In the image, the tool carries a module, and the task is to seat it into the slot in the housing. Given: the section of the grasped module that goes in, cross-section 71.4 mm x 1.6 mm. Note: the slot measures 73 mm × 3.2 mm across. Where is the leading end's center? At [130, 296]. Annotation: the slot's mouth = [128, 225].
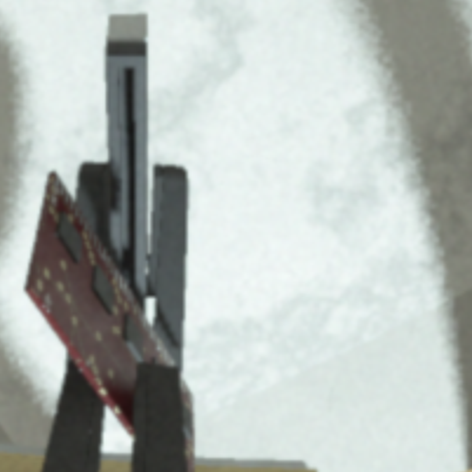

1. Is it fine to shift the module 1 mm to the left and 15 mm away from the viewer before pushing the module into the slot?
No. That move goes the wrong way. Roll the module 25 deg clockwise, as seen from its tail end. Move the module 1 mm to the left and 15 mm toward the viewer. Then guide it straight in.
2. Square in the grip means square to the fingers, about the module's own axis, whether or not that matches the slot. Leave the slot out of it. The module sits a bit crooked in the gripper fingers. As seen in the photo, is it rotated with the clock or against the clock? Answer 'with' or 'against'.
against
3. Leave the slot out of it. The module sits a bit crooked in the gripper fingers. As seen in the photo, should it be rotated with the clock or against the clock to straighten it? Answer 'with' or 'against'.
with
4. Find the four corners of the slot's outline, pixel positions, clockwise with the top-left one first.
[117, 66], [134, 66], [135, 348], [122, 347]
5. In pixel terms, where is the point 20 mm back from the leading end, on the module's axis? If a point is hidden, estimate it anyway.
[126, 363]
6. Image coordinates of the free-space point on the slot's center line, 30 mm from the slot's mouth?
[123, 323]
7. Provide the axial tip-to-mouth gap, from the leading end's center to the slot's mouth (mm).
5 mm
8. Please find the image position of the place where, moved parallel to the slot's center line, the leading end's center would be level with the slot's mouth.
[131, 281]
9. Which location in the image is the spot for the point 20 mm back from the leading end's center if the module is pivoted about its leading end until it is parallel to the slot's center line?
[126, 363]
